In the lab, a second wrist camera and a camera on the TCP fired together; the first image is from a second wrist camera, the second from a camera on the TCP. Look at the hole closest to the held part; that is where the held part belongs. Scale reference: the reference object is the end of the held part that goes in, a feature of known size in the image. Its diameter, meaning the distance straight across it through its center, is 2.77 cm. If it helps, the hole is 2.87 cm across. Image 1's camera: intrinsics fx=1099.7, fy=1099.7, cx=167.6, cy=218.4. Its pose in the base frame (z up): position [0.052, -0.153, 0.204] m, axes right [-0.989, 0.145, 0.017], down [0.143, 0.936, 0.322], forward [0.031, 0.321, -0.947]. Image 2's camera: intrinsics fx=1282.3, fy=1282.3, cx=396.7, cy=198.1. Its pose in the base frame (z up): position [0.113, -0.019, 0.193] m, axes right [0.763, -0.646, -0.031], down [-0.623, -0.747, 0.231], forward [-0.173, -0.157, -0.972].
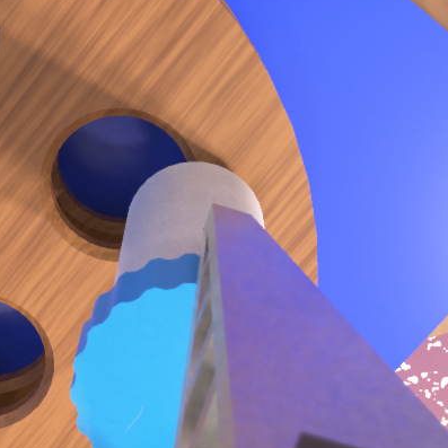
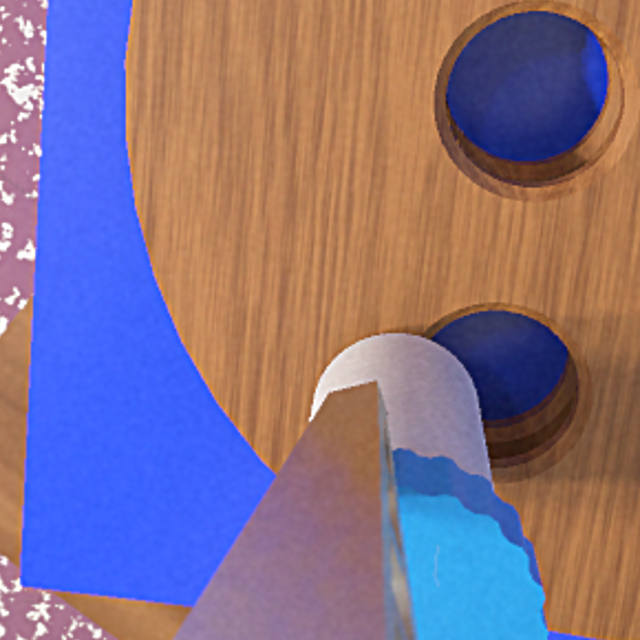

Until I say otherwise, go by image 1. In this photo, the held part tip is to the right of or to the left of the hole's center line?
Right
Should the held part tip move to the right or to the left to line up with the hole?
Left
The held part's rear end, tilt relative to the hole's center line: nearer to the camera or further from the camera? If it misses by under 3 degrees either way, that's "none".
none
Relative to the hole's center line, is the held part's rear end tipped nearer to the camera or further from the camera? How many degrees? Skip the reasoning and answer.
Further, 1 degree
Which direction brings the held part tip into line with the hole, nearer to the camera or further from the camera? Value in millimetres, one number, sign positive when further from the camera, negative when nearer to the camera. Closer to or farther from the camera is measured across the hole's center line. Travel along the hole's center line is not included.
-8
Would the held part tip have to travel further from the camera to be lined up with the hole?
No
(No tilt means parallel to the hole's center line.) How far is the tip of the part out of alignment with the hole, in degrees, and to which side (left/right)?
3 degrees, right
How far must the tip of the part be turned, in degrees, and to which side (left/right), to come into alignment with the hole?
3 degrees, left
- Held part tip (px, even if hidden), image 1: (195, 225)
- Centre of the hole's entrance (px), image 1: (120, 186)
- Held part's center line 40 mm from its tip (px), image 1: (192, 307)
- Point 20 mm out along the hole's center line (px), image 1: (117, 218)
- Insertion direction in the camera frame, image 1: [-0.02, -0.32, 0.95]
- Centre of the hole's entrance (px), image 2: (495, 394)
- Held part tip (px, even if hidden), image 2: (395, 411)
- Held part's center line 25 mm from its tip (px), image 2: (395, 470)
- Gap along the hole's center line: 3 mm
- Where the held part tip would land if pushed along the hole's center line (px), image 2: (396, 403)
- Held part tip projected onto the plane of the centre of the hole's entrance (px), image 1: (194, 220)
